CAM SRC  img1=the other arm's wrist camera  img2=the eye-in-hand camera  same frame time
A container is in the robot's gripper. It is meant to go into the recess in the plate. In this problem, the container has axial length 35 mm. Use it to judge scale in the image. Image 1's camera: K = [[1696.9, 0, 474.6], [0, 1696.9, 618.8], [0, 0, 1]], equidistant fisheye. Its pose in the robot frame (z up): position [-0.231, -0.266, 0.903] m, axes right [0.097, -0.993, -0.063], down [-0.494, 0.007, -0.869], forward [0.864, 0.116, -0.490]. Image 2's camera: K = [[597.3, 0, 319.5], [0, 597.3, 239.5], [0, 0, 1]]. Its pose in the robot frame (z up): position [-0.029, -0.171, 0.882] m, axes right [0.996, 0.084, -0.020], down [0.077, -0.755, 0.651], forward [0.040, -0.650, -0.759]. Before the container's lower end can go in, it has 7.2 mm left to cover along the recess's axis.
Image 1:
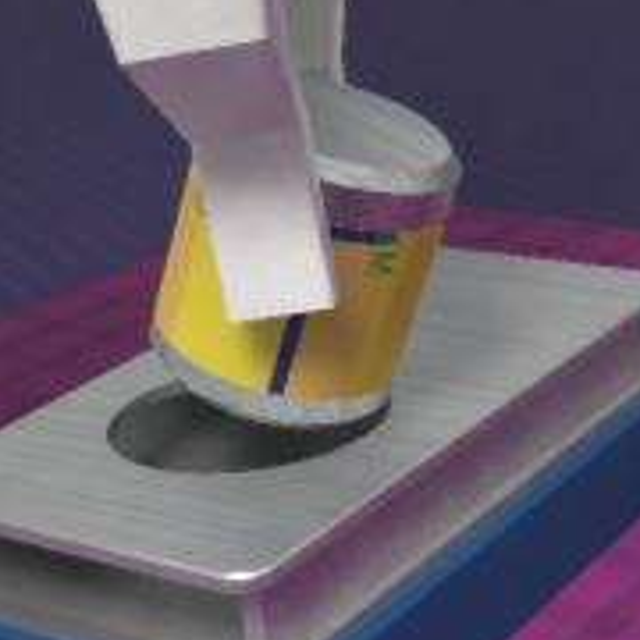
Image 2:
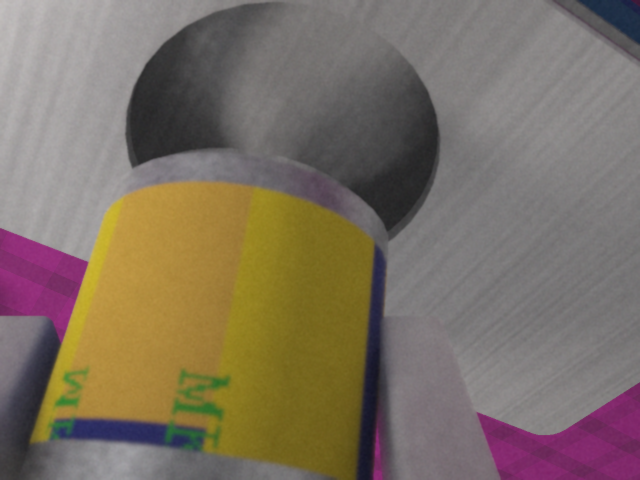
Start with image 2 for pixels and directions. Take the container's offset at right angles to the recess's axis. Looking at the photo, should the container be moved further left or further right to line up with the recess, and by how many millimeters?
Further right, 2 mm
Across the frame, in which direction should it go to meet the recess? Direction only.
right
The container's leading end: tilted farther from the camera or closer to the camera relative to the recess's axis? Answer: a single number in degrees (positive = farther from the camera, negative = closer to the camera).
-21.8
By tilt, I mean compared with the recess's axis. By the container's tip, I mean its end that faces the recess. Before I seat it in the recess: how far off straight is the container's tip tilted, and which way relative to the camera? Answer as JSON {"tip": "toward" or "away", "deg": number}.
{"tip": "toward", "deg": 21.8}
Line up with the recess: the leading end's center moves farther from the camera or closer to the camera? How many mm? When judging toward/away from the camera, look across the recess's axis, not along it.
4 mm closer
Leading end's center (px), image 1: (267, 369)
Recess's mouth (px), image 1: (248, 413)
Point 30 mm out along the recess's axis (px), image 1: (221, 193)
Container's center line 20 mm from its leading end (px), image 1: (307, 230)
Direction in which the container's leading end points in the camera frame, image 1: [-0.30, 0.78, 0.55]
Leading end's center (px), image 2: (253, 220)
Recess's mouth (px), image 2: (283, 159)
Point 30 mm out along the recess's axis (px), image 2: (259, 357)
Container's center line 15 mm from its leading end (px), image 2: (230, 343)
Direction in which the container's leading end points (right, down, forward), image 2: [0.11, -0.88, 0.47]
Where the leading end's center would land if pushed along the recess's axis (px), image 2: (259, 184)
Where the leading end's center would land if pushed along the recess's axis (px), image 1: (273, 420)
